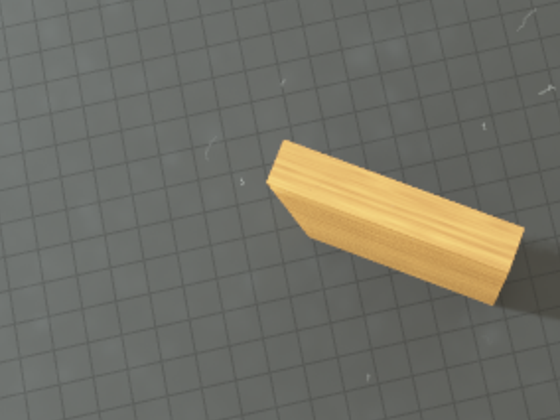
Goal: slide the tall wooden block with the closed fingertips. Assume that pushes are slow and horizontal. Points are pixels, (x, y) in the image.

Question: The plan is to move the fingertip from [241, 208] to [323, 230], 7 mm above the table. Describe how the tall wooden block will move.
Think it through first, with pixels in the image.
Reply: In the image, it goes mostly right.
The center of mass is at [401, 233]. Projected to the push's height, it's at [406, 252].
The push's line passes through the center of mass.
Pushing right, through the center of mass, slides it with almost no turn.
Answer: It slides along with almost no turn.
